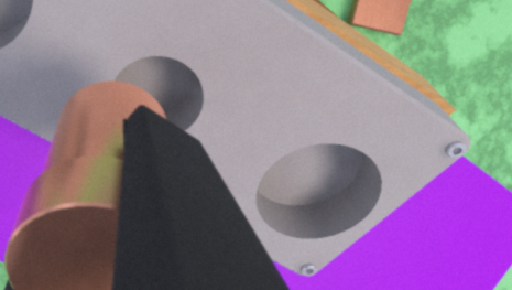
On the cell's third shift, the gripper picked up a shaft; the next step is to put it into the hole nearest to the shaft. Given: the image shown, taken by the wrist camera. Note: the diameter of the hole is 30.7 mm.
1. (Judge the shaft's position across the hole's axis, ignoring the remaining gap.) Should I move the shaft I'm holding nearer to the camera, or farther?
I should move it farther.
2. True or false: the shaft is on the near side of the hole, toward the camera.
True
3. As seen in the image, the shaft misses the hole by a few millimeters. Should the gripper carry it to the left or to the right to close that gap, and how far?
To the right, 12 mm
